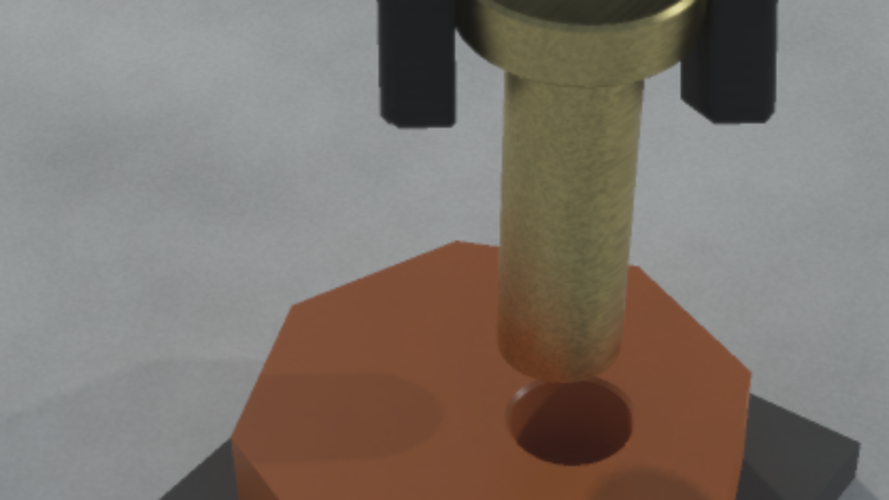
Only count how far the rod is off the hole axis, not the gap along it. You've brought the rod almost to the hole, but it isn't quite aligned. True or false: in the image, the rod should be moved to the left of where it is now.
False
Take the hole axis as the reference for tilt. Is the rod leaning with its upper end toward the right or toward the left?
Its upper end is leaning toward the right.
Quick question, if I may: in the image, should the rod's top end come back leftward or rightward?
It should come back 1.7° leftward.
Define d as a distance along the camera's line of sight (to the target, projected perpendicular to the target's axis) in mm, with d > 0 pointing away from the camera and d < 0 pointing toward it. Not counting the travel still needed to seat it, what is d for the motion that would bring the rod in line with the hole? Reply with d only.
-1.5
